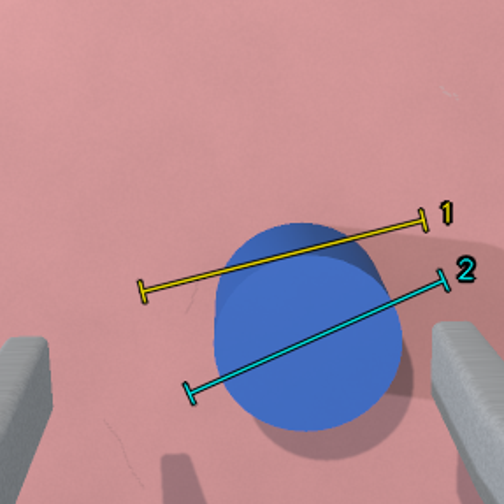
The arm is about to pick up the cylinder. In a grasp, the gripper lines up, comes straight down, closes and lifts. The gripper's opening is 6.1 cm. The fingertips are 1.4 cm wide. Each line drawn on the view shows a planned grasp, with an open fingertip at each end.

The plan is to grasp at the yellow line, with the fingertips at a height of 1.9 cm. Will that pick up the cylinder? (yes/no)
no
